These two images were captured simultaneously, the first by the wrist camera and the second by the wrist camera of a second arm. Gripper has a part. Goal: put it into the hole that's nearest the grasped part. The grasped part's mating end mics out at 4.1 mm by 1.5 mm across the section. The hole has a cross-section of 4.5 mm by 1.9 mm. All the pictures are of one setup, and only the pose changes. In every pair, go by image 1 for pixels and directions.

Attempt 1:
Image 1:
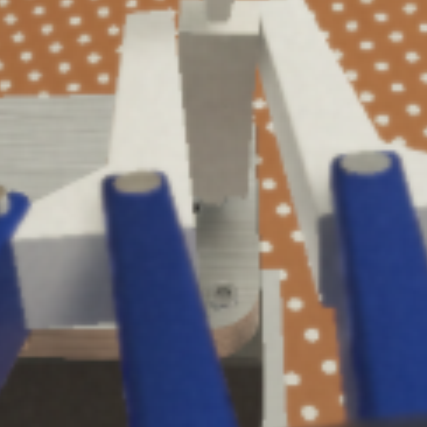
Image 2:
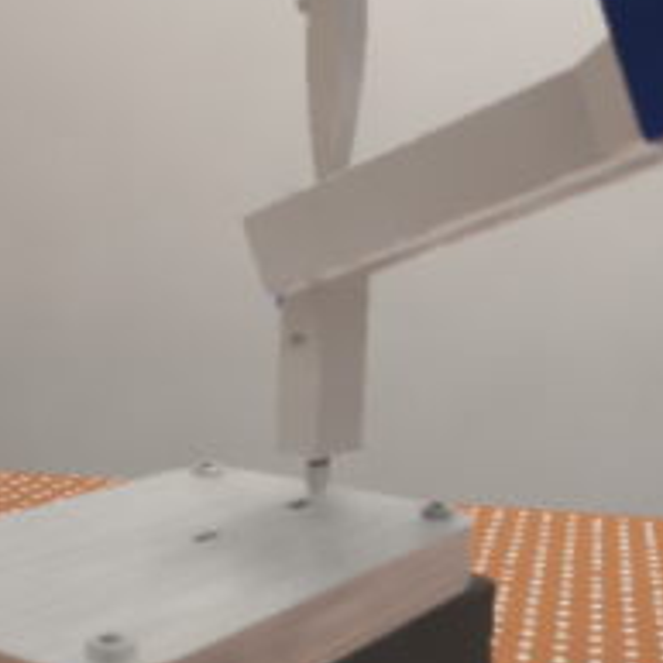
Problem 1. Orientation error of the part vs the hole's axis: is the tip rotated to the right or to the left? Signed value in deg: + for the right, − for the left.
-3
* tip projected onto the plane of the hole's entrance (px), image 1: [212, 206]

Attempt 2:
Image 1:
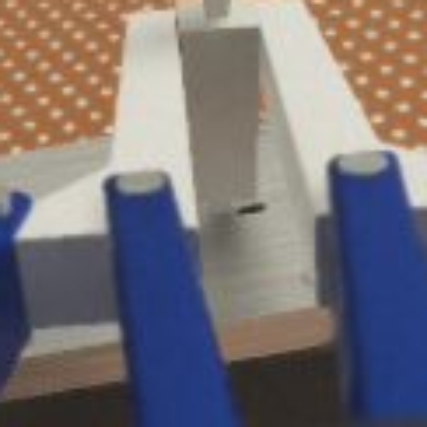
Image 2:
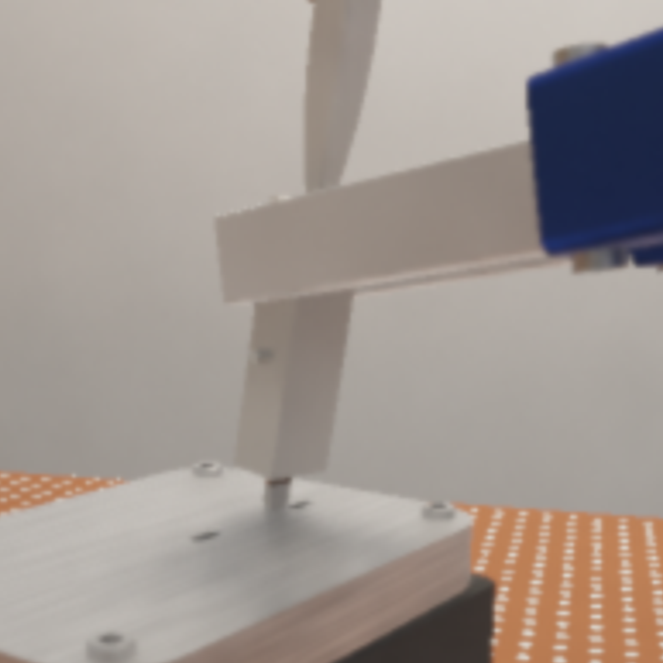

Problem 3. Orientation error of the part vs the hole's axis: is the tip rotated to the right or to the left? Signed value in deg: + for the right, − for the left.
-3
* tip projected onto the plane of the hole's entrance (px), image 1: [221, 211]

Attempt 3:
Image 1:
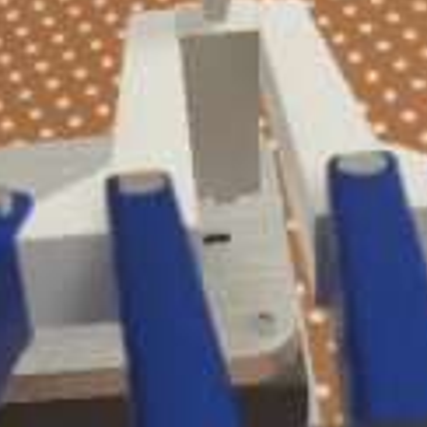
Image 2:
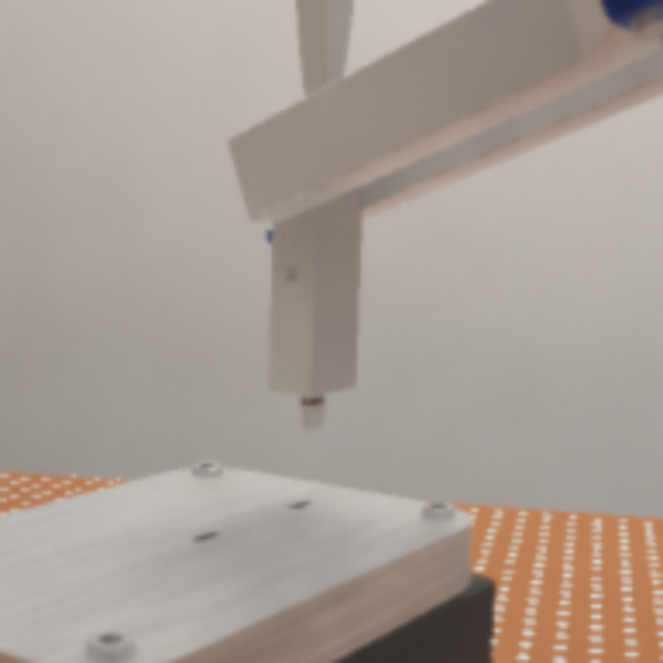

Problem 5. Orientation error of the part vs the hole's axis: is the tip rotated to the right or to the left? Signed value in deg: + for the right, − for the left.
-1
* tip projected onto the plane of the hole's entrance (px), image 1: [228, 239]

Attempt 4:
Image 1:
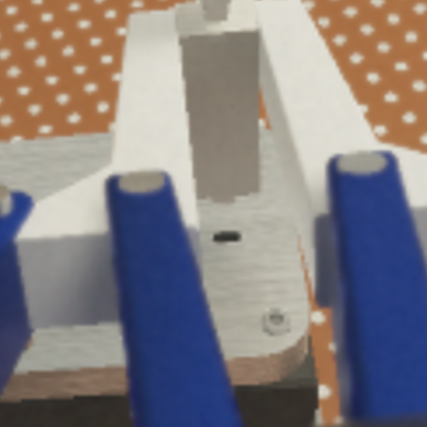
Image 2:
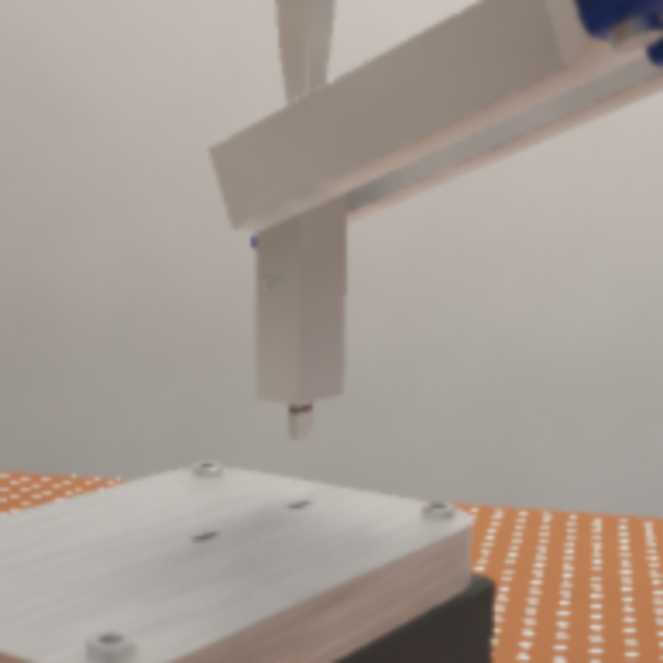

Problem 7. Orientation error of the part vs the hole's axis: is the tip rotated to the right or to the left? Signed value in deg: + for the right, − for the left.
0
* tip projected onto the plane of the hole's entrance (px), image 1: [226, 236]

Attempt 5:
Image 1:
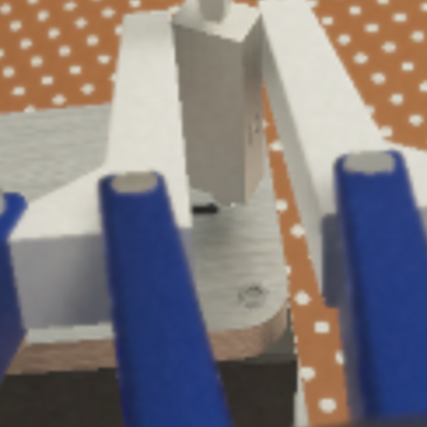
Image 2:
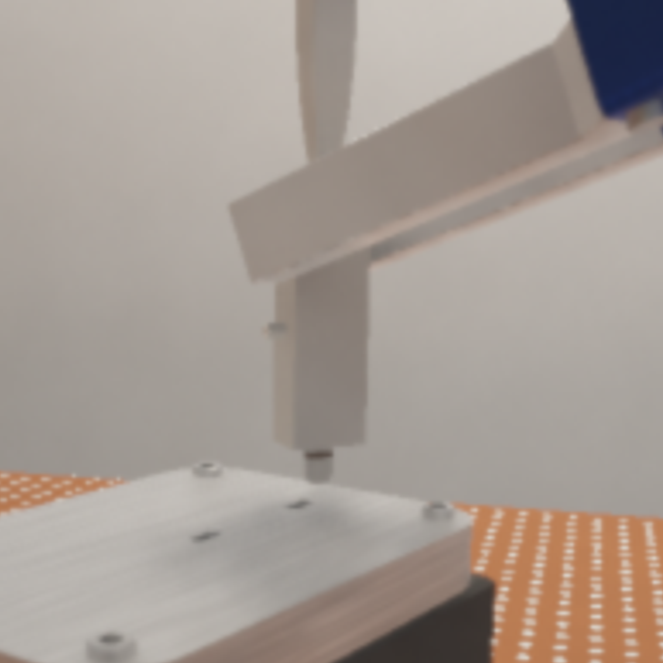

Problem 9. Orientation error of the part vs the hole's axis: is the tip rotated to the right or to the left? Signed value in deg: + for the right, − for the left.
0
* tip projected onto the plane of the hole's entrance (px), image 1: [225, 212]
